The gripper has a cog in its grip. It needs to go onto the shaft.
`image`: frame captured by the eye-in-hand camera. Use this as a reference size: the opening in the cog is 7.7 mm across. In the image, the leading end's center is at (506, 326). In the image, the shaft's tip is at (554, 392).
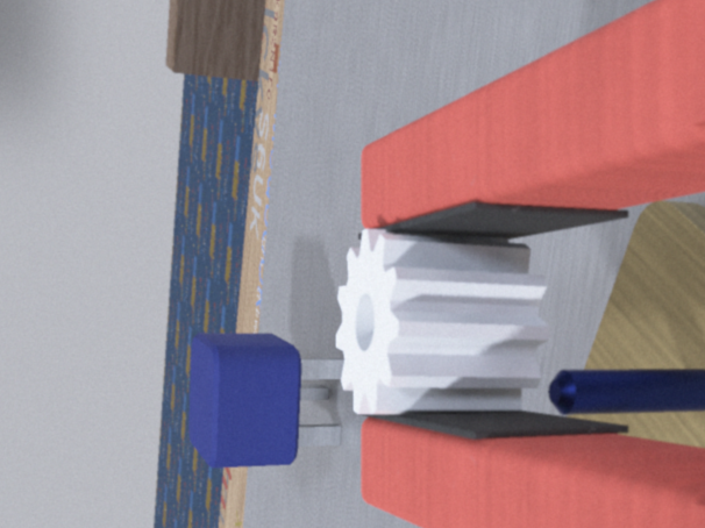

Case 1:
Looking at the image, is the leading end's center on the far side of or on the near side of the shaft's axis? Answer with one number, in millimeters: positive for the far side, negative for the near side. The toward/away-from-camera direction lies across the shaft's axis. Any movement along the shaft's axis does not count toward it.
0.6

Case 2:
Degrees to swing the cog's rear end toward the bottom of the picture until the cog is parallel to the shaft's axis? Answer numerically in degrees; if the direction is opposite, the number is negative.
1

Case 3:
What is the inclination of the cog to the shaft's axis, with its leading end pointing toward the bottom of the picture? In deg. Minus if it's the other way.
1
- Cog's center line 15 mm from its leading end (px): (405, 323)
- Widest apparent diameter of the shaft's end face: 24 px
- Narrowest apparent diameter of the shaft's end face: 12 px
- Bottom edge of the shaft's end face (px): (554, 404)
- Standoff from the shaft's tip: 7.2 mm
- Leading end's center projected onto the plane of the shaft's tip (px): (551, 327)
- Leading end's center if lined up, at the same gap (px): (508, 393)
